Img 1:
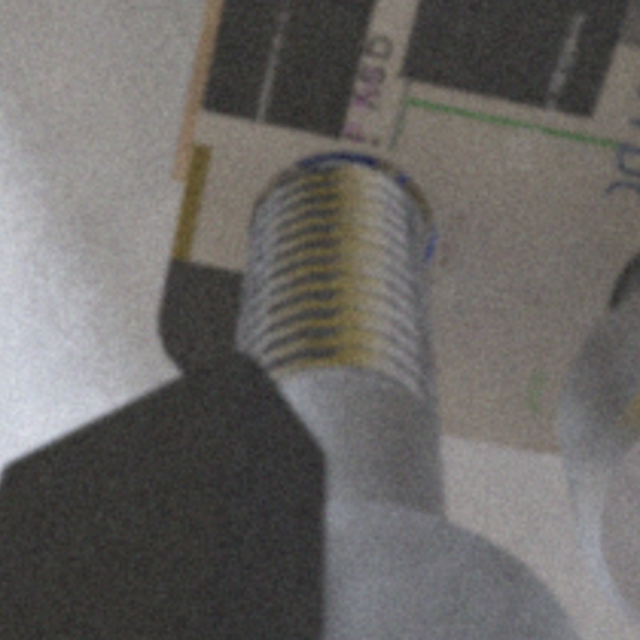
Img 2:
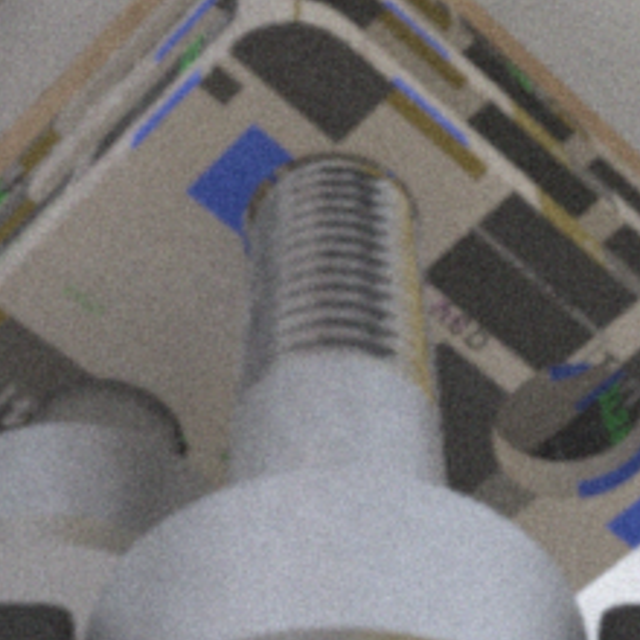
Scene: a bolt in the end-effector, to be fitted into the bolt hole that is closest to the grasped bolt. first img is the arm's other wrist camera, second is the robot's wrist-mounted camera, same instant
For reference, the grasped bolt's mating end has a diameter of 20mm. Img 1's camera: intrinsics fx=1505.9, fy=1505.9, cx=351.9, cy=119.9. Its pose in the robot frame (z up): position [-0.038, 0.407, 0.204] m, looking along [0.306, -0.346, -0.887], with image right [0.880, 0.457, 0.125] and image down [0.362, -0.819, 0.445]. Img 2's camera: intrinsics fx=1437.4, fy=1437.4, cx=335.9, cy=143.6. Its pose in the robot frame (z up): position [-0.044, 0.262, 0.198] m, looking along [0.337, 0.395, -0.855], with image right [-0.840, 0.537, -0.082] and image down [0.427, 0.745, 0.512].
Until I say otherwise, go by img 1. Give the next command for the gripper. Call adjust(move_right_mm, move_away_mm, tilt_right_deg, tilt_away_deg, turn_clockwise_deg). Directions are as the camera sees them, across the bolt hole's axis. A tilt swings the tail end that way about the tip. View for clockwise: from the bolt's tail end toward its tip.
adjust(0.6, 0.3, 0, 0, 0)
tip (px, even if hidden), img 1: (337, 234)
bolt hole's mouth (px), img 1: (342, 235)
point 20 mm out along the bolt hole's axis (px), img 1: (340, 331)
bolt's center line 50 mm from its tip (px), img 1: (331, 531)
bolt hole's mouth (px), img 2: (331, 232)
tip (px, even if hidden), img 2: (336, 230)
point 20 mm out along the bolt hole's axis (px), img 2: (333, 323)
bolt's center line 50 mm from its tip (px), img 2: (336, 509)
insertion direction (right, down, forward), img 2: [-0.01, -0.43, 0.90]
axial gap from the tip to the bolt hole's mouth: 0.2 mm
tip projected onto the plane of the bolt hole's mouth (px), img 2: (336, 229)
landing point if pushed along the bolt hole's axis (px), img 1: (337, 233)
